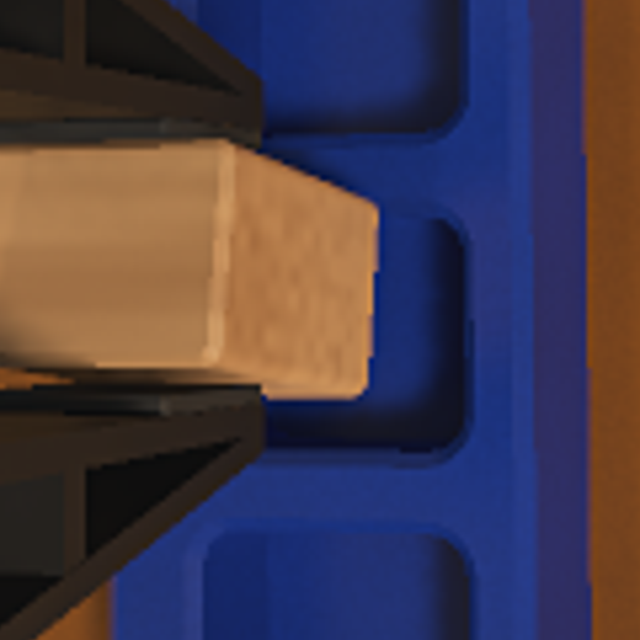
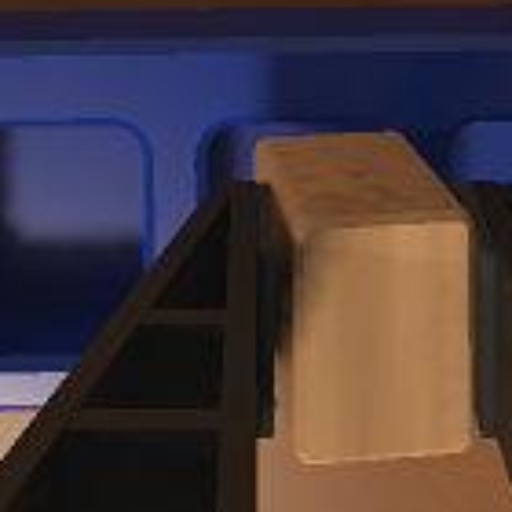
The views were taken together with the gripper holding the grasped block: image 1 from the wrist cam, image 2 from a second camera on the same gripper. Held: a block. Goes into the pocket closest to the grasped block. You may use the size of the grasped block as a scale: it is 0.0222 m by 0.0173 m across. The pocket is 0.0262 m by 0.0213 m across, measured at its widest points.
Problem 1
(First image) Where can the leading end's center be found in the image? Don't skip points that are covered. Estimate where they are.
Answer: [261, 298]
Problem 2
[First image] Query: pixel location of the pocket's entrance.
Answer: [323, 334]
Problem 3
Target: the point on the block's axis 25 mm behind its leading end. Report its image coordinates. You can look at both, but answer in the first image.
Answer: [105, 254]
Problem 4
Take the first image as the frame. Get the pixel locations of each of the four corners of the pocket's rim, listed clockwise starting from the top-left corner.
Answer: [191, 218], [458, 212], [461, 454], [194, 450]
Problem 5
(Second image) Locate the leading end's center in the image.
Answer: [329, 233]
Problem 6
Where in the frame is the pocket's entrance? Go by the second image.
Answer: [298, 242]
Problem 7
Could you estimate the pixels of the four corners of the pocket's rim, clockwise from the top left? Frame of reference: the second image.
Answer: [205, 128], [388, 126], [392, 356], [208, 359]
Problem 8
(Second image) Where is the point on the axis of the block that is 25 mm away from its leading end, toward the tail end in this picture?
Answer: [382, 331]
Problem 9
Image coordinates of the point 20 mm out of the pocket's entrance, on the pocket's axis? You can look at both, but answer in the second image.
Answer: [304, 320]
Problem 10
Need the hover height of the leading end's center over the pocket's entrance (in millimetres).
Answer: 6 mm
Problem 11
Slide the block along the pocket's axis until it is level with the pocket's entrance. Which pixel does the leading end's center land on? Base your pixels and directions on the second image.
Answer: [327, 214]
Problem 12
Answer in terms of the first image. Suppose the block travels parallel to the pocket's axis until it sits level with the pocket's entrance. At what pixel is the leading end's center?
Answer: [291, 297]
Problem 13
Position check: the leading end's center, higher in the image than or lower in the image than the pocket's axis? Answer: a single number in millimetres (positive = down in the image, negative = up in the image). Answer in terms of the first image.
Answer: -3
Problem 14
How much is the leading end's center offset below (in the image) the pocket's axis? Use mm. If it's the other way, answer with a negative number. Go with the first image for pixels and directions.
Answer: -3
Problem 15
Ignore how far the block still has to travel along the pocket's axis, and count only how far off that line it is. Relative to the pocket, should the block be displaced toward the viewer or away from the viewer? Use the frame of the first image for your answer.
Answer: Toward the viewer
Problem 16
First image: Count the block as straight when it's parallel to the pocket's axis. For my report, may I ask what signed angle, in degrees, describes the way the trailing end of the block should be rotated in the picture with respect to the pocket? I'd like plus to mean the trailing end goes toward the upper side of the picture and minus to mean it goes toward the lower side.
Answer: -9°
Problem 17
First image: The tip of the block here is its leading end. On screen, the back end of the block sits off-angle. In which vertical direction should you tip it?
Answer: Down
